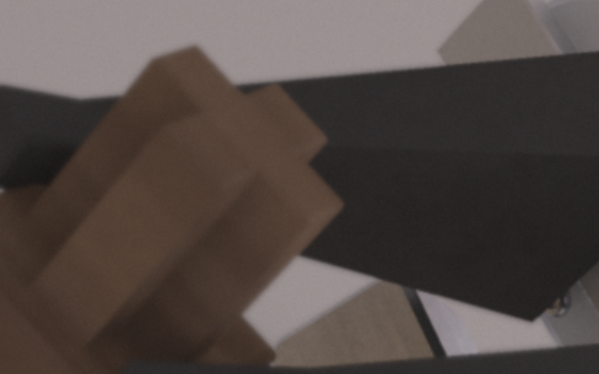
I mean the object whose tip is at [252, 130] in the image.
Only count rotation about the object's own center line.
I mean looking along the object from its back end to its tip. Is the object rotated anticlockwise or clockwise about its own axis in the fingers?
Clockwise
